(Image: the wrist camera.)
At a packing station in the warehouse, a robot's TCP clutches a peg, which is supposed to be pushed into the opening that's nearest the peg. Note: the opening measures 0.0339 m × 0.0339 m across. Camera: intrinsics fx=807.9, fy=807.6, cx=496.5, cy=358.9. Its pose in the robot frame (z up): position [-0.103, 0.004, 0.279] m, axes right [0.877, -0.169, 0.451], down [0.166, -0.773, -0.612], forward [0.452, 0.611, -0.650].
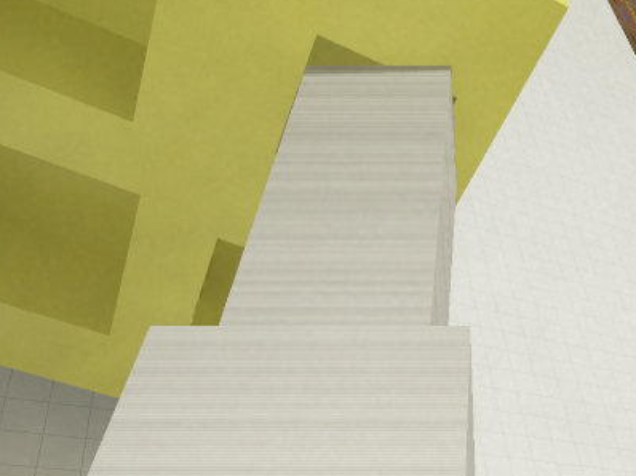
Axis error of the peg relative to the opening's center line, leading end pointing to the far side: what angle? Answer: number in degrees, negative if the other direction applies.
0.0
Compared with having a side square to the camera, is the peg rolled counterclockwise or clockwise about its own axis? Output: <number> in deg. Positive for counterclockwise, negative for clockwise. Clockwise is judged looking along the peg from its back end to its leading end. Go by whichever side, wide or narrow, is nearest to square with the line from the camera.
14.4
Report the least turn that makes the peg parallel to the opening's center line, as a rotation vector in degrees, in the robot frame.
[0, 0, 0]
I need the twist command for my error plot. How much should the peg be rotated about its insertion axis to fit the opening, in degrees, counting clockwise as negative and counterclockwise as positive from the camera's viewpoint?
-26.8°
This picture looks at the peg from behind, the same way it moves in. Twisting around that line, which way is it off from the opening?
Counterclockwise.
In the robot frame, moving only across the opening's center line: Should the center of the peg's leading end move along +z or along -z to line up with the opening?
-z
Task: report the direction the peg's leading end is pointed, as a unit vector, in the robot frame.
[0.19, 0.98, 0.00]
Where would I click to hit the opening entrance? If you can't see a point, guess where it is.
(363, 126)
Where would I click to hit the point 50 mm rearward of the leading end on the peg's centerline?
(362, 264)
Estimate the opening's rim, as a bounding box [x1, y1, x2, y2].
[274, 34, 456, 204]
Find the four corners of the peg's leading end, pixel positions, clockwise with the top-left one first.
(306, 65), (451, 65), (456, 186), (328, 186)
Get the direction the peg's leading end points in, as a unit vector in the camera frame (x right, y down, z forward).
[0.00, -0.73, 0.69]
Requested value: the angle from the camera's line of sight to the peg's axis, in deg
31.7°
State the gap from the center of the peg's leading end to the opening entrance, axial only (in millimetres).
0.2 mm
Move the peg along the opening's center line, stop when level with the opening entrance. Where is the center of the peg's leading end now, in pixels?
(386, 129)
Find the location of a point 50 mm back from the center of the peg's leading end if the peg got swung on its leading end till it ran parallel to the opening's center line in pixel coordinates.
(362, 264)
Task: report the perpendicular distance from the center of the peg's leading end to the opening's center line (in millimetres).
5.5 mm
